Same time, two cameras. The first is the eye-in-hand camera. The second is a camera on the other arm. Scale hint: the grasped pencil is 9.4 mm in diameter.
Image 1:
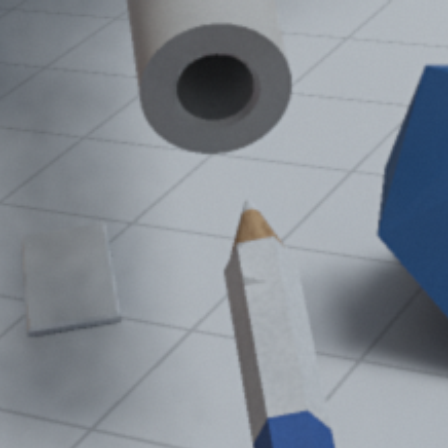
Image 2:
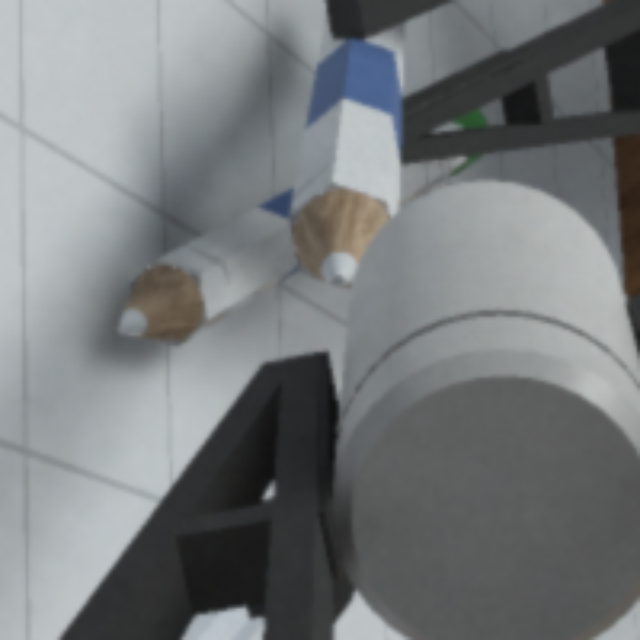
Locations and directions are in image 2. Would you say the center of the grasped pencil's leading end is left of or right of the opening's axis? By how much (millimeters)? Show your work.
Leading end at (338, 280), opening at (485, 313)
Gap along the axis ≈ 9.7 mm
Pushed straight in, it lands at (334, 320)
Its miss has a component of 151.0 px left
Scale that way ≈ 13.59 px/mm
Offset = 151.0 / 13.59 = 11.1 mm
Answer: 11.1 mm left

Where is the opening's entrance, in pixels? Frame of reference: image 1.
(216, 91)

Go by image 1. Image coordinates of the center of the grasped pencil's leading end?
(248, 202)

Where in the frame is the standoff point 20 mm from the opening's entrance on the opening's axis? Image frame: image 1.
(234, 190)

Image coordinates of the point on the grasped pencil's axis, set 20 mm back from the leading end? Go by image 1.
(267, 306)

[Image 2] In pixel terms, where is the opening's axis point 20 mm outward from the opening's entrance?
(479, 237)

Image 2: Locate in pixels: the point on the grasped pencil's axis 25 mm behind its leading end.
(347, 195)

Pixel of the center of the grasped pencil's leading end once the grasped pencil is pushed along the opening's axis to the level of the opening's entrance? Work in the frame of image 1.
(239, 155)

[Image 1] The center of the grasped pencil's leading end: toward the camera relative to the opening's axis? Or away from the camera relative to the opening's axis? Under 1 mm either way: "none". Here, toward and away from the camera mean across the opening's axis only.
away

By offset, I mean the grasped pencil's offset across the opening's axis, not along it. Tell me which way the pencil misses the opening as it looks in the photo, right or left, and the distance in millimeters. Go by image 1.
Right, 1.5 millimeters
